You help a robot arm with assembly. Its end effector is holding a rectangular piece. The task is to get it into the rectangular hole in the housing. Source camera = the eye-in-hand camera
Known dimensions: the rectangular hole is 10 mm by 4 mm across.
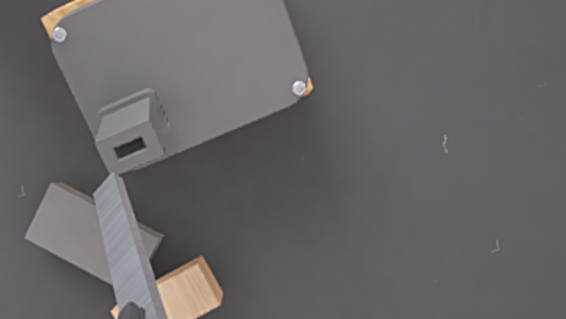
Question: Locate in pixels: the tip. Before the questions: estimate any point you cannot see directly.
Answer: (107, 185)

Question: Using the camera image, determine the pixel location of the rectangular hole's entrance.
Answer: (129, 148)

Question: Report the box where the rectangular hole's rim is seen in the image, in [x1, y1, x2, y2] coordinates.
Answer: [113, 137, 146, 160]

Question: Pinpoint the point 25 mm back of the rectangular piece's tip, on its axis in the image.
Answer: (117, 223)

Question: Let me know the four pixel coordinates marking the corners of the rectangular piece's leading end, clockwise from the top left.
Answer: (112, 173), (119, 177), (102, 198), (95, 193)

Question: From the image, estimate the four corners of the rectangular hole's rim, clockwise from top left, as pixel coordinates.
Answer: (113, 149), (141, 137), (146, 148), (118, 160)

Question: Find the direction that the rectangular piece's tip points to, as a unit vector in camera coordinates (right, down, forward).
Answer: [-0.19, -0.41, 0.89]

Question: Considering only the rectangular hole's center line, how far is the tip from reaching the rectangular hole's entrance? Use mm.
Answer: 6 mm

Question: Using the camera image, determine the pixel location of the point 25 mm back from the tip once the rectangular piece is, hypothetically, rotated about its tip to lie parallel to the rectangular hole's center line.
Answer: (101, 216)

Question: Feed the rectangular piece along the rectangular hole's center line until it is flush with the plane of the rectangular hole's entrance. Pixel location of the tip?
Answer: (108, 179)

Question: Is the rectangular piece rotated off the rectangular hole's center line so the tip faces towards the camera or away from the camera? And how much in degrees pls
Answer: 3.3 degrees towards

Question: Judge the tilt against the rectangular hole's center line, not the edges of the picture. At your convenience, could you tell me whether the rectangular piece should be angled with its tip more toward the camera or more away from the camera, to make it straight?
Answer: Away

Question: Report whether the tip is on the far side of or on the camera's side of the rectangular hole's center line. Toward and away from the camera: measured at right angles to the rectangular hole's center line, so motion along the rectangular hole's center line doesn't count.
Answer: far side

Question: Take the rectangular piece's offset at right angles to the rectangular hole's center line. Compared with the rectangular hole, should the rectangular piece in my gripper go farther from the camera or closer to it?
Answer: It should go closer to the camera.

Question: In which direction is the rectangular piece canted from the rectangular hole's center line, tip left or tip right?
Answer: left

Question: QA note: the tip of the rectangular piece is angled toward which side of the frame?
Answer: Left

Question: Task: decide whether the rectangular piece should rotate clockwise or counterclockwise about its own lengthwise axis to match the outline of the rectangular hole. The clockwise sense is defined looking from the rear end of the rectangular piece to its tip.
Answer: clockwise

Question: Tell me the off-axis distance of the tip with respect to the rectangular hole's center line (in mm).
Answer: 13
